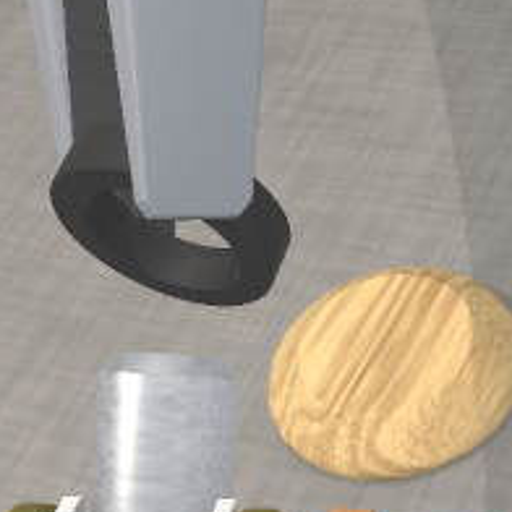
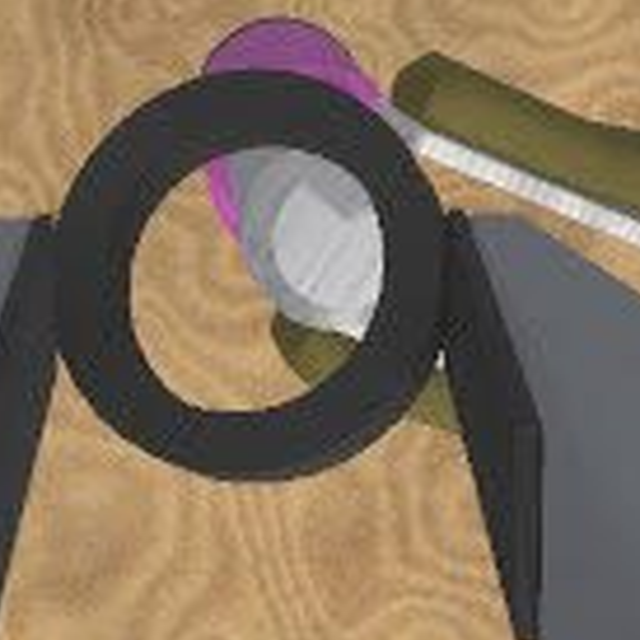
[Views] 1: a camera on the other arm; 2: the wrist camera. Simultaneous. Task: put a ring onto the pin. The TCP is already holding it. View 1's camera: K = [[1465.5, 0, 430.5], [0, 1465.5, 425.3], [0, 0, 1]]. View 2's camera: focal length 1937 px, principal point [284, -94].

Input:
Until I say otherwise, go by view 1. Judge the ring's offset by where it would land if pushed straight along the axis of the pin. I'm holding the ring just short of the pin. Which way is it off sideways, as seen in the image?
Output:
Left.
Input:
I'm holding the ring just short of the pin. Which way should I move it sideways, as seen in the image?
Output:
Right.
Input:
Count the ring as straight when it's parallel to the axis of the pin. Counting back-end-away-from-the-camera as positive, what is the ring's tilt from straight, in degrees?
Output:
23 degrees
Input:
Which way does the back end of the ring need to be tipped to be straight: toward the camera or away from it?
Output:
The back end needs to be tipped toward the camera.
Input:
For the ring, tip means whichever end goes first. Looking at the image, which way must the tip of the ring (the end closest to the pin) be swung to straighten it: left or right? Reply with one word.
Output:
right
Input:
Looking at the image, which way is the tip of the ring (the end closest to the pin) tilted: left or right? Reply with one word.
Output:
left
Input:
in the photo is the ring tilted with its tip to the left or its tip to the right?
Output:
left
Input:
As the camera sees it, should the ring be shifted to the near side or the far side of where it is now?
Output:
the near side
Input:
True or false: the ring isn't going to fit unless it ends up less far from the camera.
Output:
True
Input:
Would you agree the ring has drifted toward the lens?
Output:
No
